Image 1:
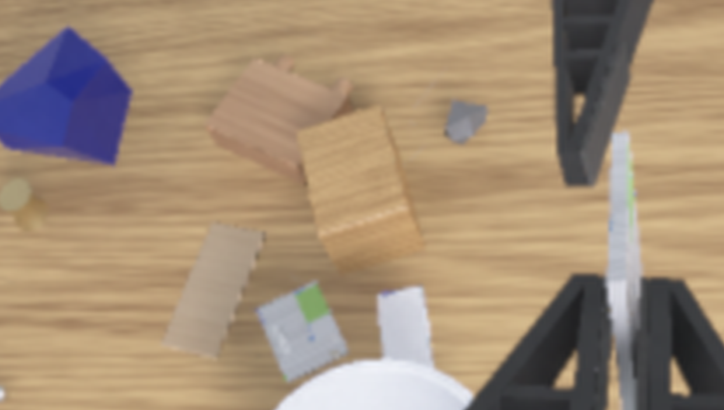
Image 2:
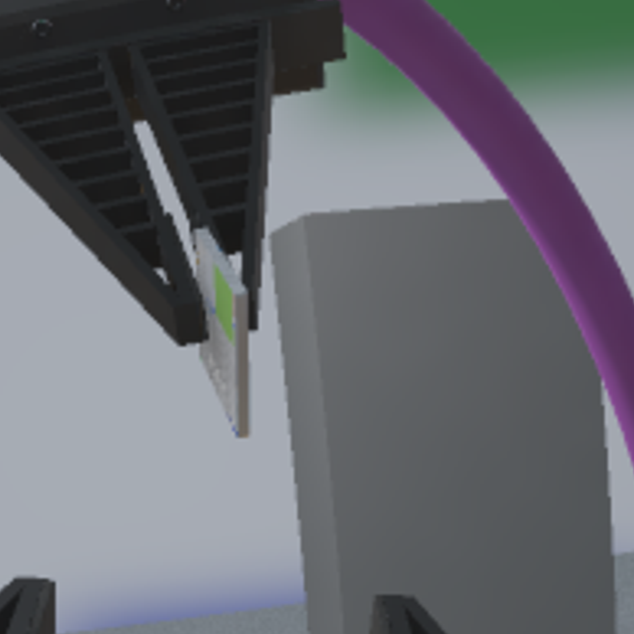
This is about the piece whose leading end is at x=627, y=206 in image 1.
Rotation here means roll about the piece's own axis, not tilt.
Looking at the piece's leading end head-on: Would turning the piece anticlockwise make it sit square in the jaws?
yes
